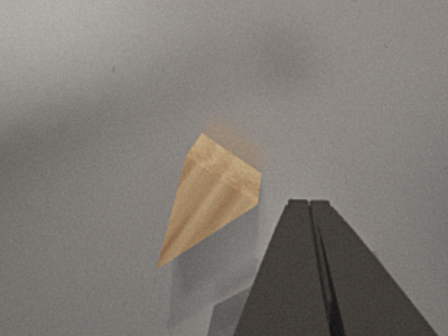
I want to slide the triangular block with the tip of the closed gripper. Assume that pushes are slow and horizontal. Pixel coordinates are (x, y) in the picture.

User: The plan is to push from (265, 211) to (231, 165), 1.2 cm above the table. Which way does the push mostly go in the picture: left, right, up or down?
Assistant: up

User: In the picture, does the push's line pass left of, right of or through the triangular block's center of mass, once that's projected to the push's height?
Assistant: Right of it

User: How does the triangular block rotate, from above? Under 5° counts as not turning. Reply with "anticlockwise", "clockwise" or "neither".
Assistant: anticlockwise
